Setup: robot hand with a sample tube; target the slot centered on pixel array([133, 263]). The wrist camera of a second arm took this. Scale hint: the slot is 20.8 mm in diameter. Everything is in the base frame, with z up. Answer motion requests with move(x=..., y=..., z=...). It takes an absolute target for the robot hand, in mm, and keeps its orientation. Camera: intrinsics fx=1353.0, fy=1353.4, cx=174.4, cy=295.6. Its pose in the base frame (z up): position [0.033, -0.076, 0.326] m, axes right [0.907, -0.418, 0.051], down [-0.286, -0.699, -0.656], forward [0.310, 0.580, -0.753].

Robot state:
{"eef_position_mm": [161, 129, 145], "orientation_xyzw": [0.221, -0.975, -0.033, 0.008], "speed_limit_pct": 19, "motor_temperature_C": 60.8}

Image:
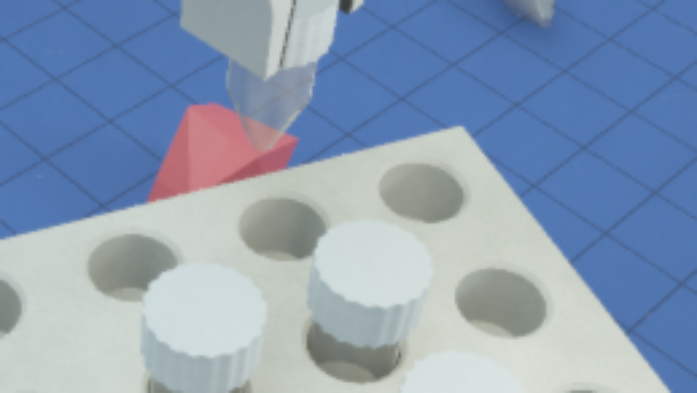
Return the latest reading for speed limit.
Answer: 19%
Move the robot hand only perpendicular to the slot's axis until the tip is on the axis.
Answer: move(x=120, y=112, z=145)
